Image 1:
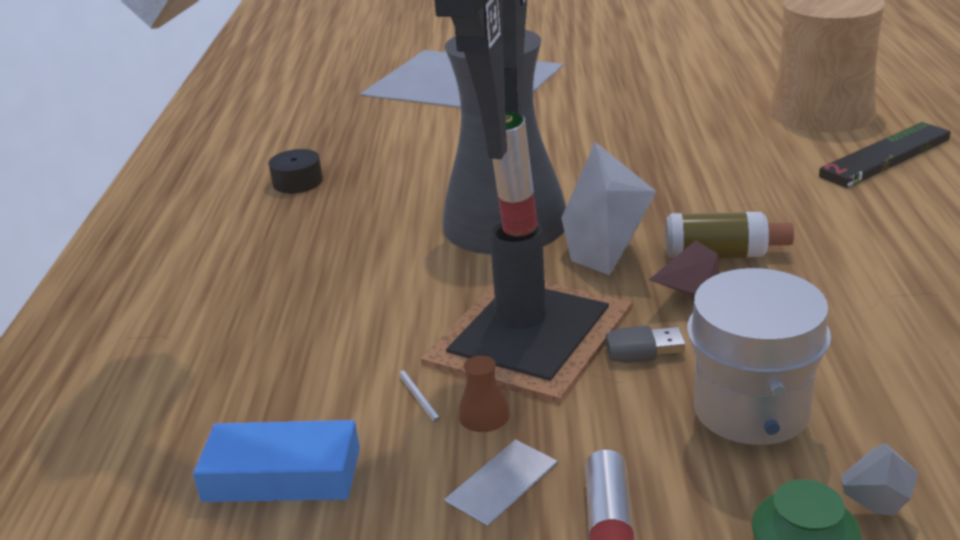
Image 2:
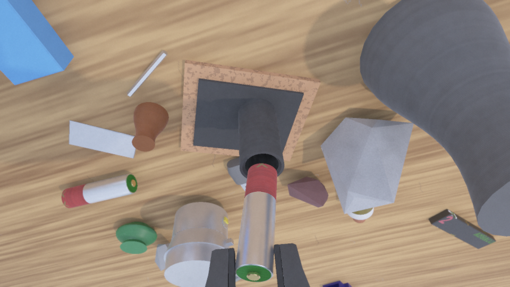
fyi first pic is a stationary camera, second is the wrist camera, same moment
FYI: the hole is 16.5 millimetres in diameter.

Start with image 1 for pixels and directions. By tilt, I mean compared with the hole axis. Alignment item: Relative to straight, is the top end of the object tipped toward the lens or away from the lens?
The top end is tipped 7° toward the lens.
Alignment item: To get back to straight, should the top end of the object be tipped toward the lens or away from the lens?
The top end should be tipped 7° away from the lens.
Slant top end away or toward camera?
away
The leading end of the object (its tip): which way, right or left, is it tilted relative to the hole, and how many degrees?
Right, 3°
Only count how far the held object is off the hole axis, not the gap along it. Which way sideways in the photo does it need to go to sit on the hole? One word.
left
